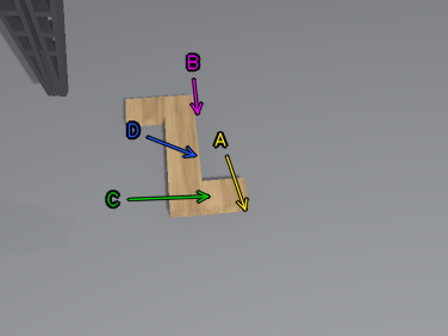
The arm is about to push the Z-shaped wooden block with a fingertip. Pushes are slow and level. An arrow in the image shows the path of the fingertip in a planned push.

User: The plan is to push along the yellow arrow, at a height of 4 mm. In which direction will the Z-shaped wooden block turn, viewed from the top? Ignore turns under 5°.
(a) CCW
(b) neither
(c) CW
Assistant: c

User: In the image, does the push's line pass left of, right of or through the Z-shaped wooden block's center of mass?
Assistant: Right of it

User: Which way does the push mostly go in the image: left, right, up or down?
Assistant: down

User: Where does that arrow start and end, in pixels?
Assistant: From (226, 156) to (245, 209)
